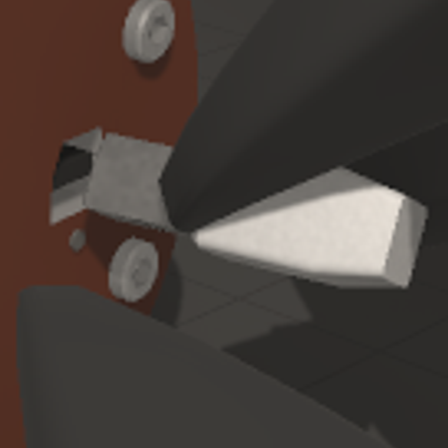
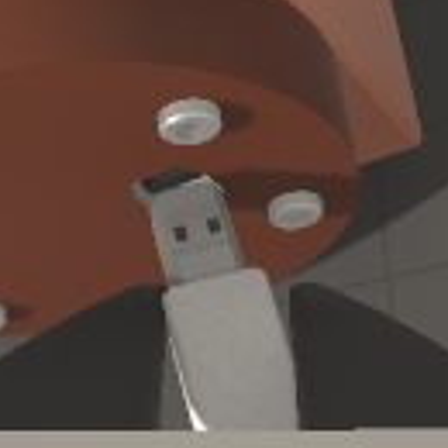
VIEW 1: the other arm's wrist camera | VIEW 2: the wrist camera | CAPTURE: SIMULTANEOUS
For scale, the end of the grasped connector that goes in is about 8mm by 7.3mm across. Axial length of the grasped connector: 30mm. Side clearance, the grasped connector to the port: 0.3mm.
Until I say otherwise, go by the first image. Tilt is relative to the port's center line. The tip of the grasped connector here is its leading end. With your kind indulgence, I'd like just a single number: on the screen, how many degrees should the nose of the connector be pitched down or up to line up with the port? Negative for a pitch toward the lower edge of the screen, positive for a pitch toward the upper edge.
+4°
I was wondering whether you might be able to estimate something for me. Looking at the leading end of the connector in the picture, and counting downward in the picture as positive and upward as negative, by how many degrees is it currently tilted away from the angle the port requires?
+4°
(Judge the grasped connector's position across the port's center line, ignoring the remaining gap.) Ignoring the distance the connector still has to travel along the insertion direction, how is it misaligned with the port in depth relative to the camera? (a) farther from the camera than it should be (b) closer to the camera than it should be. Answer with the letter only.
a
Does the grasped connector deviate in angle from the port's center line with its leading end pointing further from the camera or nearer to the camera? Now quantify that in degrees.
8° nearer
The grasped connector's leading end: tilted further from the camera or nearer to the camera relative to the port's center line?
nearer
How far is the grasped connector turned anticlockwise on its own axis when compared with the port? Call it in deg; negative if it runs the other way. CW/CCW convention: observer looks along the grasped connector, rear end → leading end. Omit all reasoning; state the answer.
-28
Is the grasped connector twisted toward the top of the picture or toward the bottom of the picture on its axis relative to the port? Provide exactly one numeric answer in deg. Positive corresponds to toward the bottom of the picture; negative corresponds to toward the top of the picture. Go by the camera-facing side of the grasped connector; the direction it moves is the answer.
-28
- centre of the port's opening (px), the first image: (79, 173)
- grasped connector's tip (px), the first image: (106, 175)
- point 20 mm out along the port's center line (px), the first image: (257, 228)
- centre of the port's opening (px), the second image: (173, 189)
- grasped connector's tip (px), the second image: (185, 202)
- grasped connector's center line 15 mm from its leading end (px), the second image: (221, 323)
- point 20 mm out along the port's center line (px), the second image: (193, 360)
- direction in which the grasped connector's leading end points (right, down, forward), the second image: [-0.25, -0.86, 0.44]
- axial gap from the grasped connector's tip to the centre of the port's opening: 2.2 mm
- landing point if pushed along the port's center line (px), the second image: (183, 184)
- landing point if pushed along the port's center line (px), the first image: (87, 169)
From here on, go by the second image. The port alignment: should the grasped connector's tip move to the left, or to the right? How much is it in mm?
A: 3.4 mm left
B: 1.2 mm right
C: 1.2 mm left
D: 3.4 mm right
C
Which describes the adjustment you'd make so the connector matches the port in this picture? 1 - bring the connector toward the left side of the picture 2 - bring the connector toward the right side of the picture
1
